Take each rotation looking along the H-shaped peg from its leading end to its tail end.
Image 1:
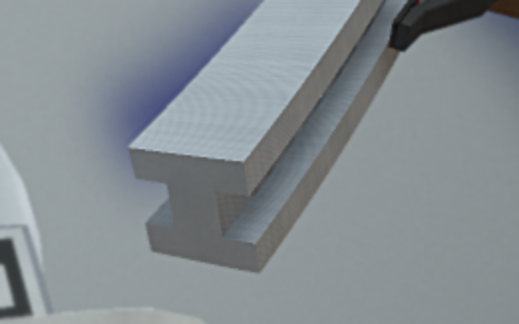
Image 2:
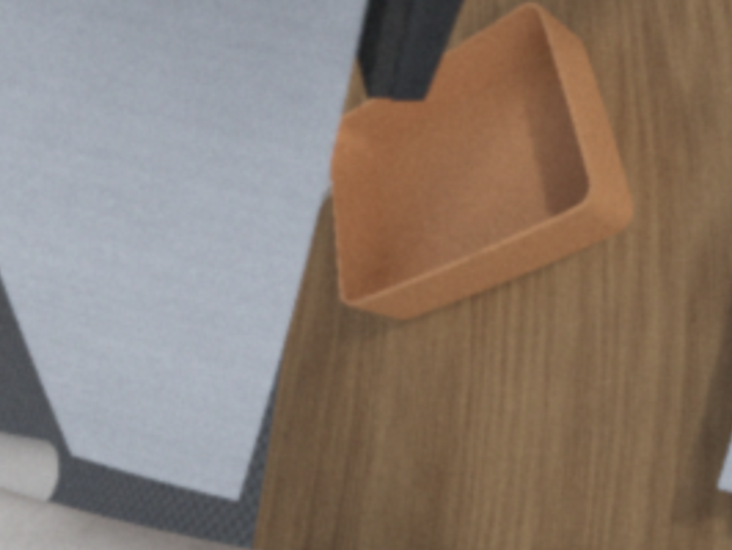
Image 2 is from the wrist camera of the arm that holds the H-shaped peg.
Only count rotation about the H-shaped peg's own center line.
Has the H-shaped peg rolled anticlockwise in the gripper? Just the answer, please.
Yes
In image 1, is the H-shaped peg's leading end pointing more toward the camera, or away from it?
Toward
